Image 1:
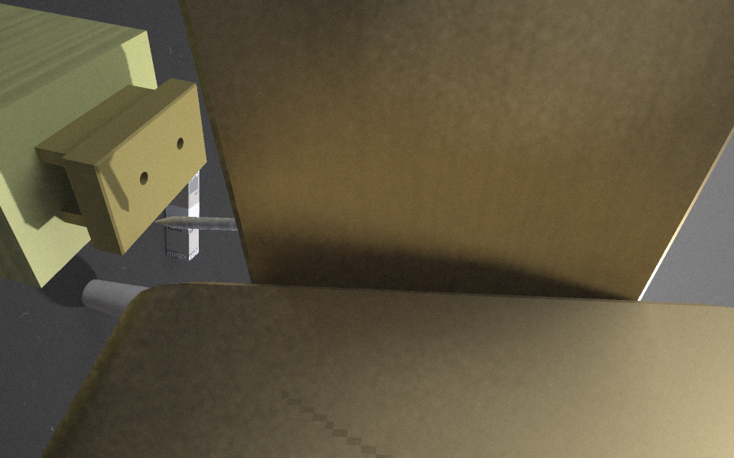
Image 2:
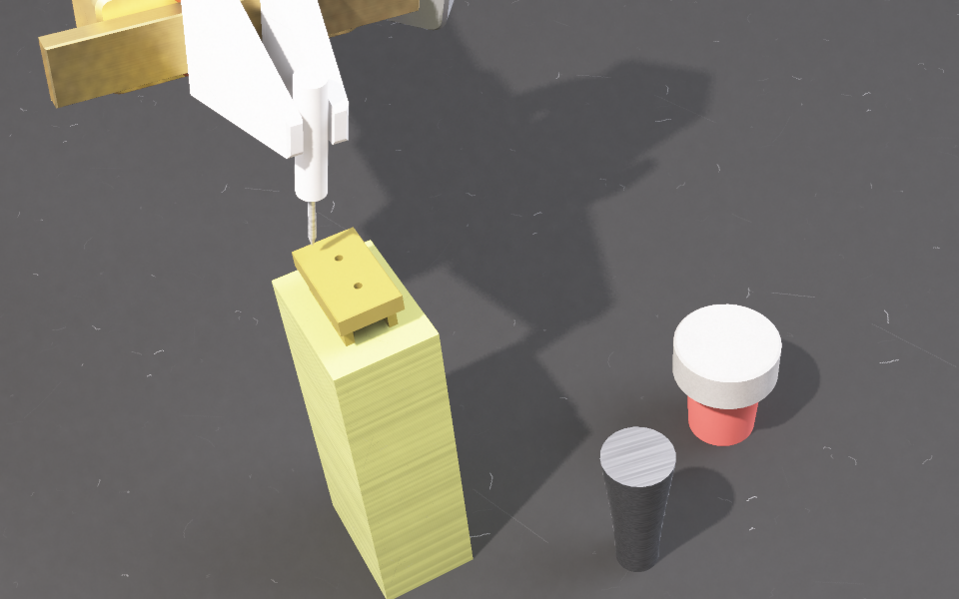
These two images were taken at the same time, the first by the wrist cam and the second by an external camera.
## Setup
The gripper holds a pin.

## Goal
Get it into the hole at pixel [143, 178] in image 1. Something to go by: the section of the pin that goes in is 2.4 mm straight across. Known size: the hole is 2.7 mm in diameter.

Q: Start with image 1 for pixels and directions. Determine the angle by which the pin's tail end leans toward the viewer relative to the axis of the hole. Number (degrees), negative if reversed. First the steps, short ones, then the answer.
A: If it were straight, the pin would be seen about 61° from end-on
It's seen about 62° from end-on
Its tail end leans 62 - 61 = 1° away from the viewer, so its tip points toward the viewer
Answer: -1
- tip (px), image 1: (155, 221)
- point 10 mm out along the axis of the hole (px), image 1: (191, 188)
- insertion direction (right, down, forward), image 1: [-0.97, -0.21, 0.10]
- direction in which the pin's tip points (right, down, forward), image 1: [-1.00, -0.04, 0.07]
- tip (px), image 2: (312, 245)
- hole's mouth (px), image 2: (338, 258)
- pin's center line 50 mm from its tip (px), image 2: (310, 121)
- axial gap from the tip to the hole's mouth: 4.4 mm
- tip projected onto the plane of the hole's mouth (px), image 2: (314, 255)
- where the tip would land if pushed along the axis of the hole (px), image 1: (135, 216)
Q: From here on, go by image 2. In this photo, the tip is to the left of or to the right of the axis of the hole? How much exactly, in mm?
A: left, 7.0 mm
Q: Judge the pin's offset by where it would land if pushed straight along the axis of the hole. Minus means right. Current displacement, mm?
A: 7.0 mm
